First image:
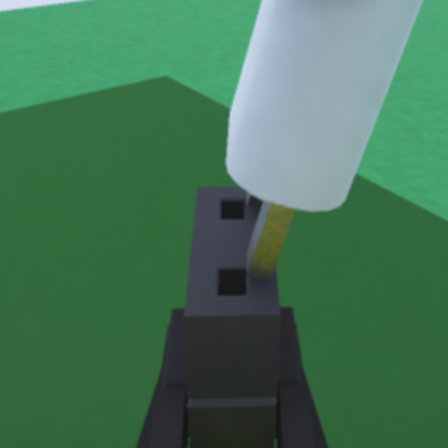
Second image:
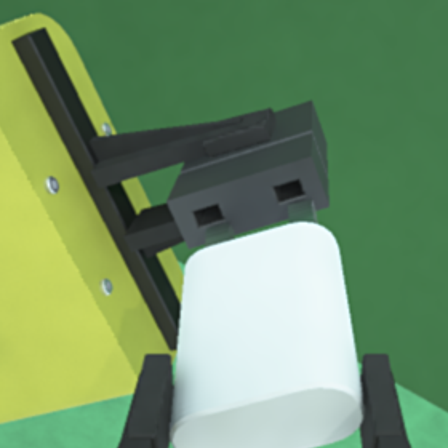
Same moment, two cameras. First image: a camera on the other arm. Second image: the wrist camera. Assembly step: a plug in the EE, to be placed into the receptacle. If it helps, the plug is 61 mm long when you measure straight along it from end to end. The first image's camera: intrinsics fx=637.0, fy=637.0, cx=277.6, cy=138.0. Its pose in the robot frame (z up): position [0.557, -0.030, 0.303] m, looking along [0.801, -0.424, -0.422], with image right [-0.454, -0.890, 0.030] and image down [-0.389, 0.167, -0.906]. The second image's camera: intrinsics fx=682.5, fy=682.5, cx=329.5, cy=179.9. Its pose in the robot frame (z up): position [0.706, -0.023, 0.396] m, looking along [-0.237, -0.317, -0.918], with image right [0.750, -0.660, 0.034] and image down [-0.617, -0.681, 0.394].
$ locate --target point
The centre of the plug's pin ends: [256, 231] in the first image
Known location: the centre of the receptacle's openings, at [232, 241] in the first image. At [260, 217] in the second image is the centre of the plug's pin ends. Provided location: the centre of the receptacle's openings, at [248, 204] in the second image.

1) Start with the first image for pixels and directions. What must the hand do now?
Tilt the plug's tail end 15 deg left, pivoting on its tip. Shift the plug 0.0043 m left and 0.0020 m towards the camera. Then slide it straight in.
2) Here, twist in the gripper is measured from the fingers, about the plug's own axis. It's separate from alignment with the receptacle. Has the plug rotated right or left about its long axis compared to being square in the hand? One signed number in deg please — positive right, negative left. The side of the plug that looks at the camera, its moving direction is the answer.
20
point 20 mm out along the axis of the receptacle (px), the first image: [232, 141]
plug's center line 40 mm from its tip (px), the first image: [324, 25]
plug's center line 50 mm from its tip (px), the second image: [266, 379]
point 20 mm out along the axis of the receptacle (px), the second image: [240, 241]
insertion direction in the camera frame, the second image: [-0.02, -0.40, 0.92]
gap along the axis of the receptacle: 0.0007 m
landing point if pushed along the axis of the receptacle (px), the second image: [261, 216]
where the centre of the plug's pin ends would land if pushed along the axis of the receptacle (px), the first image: [256, 235]
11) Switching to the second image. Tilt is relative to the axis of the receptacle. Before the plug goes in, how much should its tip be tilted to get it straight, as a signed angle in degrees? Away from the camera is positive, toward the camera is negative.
+13°
